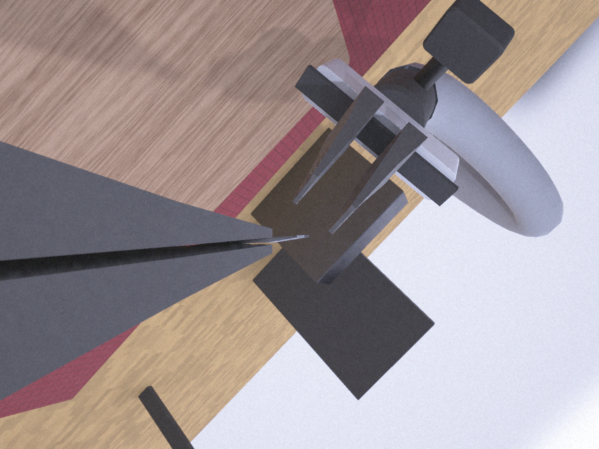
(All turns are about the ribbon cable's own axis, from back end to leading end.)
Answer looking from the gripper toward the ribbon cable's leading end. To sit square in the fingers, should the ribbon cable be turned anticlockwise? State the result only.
no

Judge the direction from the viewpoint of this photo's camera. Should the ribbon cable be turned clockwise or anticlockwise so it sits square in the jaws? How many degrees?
9 degrees clockwise

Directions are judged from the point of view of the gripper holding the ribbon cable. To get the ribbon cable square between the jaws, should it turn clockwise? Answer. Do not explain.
yes

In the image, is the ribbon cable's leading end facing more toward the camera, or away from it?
away
